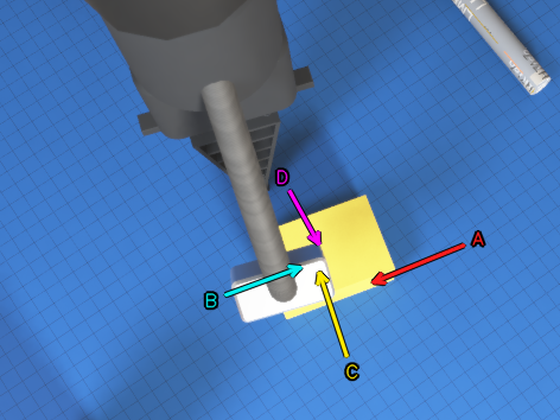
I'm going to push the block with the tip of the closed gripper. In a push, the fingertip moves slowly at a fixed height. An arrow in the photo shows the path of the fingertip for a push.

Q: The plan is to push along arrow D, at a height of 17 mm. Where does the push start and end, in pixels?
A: From [289, 191] to [318, 243]

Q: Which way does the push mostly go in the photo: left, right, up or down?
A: down

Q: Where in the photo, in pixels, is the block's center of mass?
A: [325, 257]

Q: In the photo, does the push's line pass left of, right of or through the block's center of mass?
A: Through it

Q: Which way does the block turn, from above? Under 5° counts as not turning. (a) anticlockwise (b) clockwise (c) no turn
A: c
